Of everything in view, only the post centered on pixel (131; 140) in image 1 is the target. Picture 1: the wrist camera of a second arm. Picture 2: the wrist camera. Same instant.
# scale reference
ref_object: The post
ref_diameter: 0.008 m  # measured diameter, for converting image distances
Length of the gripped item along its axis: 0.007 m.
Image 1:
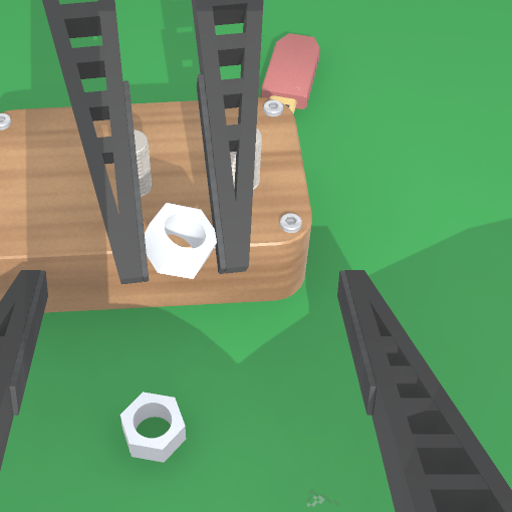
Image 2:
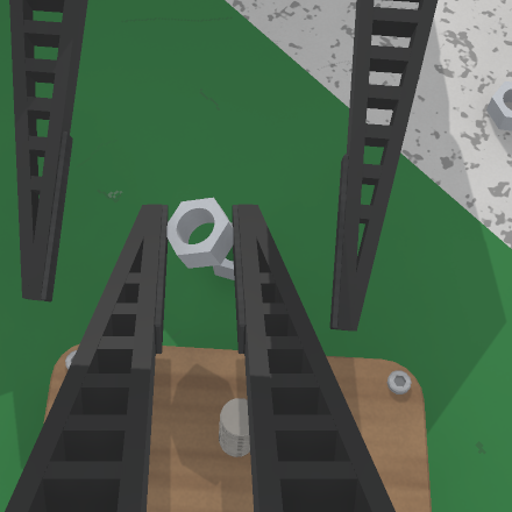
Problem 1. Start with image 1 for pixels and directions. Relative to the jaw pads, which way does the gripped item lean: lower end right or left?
Left
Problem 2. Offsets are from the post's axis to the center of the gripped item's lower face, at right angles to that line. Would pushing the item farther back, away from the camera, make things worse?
No
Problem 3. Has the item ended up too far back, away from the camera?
No
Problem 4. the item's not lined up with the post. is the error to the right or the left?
to the right
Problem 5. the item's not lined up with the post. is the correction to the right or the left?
to the left
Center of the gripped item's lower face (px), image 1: [173, 251]
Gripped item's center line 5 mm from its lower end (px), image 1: [182, 236]
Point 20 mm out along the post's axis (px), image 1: [124, 74]
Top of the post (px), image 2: [239, 416]
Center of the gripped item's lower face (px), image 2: [206, 240]
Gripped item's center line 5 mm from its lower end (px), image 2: [198, 229]
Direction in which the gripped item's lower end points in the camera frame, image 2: [0.36, 0.52, 0.78]
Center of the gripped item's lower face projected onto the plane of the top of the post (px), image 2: [206, 250]
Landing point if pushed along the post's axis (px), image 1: [174, 265]
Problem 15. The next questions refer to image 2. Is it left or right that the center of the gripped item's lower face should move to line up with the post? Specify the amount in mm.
8.8 mm right
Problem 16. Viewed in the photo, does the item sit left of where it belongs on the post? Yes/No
Yes
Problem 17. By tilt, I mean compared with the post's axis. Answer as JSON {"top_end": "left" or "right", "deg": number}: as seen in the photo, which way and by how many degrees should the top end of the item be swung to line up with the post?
{"top_end": "right", "deg": 21}
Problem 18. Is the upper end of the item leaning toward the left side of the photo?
Yes
